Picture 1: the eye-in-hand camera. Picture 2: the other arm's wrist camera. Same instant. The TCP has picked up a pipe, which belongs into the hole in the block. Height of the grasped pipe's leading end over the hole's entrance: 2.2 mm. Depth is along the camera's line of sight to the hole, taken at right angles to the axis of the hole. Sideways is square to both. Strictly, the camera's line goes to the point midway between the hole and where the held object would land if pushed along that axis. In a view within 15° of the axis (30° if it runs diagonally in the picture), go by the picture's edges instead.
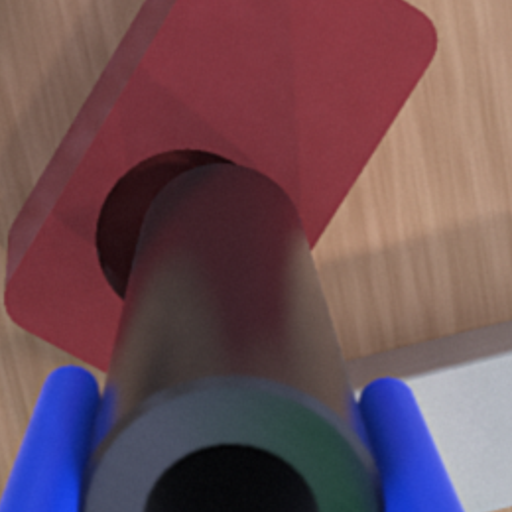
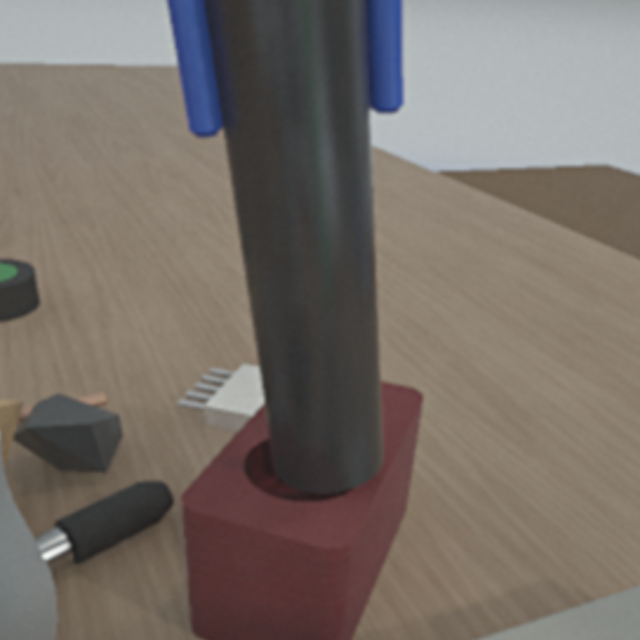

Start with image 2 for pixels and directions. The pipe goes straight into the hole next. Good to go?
No. Swing the pipe's back end 8 degrees to the right, pivoting on its tip. Move the pipe 7 mm to the left. Then guide it straight in.
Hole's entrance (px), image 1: x=185, y=237
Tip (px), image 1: x=222, y=244
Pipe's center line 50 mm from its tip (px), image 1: x=224, y=328
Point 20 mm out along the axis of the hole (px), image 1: x=199, y=266
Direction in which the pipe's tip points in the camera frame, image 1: [0.02, -0.22, 0.98]
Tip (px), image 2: x=328, y=458
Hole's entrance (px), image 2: x=303, y=465
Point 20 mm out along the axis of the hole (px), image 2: x=307, y=401
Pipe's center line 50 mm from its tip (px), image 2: x=311, y=282
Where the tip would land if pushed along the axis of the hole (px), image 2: x=327, y=465
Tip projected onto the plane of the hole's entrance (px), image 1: x=220, y=241
